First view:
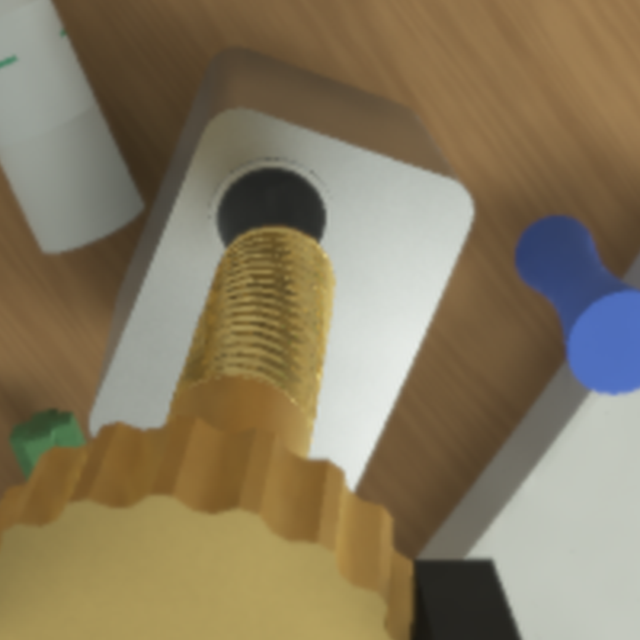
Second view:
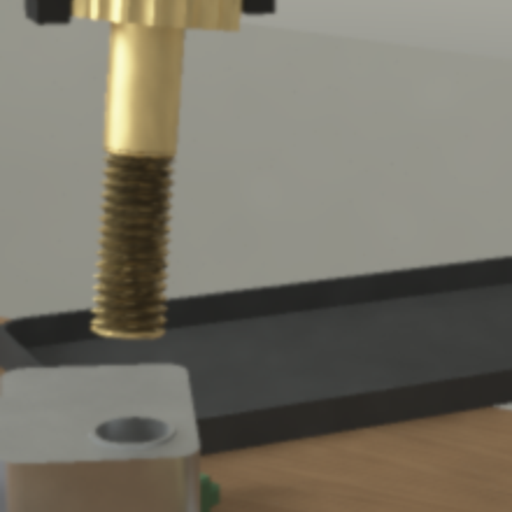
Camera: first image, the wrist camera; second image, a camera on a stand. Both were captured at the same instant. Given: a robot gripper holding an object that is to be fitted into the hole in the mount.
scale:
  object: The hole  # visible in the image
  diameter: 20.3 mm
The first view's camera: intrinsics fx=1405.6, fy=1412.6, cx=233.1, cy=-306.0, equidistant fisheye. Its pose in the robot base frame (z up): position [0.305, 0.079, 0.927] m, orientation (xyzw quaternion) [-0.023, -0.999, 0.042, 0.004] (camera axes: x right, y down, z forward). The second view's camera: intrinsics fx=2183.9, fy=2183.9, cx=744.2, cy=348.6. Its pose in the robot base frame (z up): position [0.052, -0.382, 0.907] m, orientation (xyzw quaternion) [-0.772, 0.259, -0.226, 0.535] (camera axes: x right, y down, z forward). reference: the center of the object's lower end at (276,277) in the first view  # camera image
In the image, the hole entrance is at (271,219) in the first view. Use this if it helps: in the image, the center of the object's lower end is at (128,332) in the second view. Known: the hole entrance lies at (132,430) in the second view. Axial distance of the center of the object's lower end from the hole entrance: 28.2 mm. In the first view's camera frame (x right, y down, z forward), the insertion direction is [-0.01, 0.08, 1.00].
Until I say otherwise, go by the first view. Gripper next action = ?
Swing the object's rear end 8° right and 6° towards the camera, pivoting on its tip. Shift the object 2 mm towards the camera. Then push it straight in.
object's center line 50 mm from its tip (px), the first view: (238,433)
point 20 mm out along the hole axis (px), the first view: (275,252)
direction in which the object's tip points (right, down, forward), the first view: [0.13, -0.03, 0.99]
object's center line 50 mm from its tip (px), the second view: (139,152)
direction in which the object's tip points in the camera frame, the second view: [-0.11, 0.98, 0.16]
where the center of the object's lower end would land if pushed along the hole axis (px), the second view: (130,428)
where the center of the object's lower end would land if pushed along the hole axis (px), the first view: (271,228)
